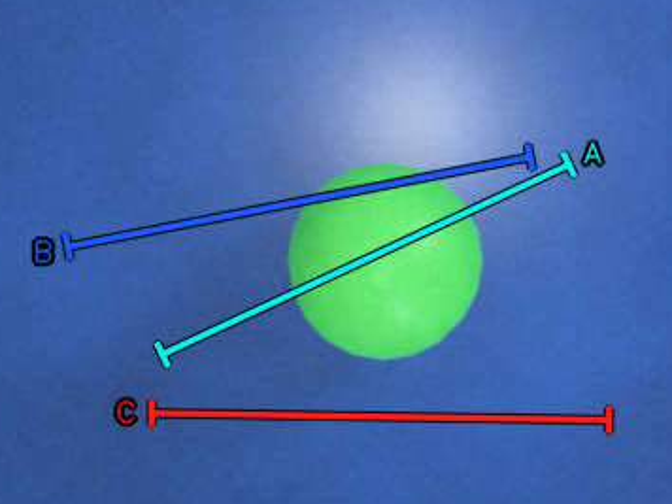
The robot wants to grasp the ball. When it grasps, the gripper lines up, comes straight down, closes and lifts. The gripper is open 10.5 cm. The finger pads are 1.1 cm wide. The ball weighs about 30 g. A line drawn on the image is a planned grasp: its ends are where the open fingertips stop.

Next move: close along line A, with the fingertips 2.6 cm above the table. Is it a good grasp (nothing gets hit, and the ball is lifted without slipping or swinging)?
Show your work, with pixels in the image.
Open fingertips: (162, 354) and (568, 164)
Way in: clear.
The fingers overlap it by 1.9 cm from their tips.
Width at the pads: 4.3 cm
Once gripped, the pads press on it about 10° from head-on.
Weight: about 30 g
Center of mass: (385, 259), 0.2 cm horizontally from the middle of where it's gripped
The pads can hold that.
Answer: Yes.
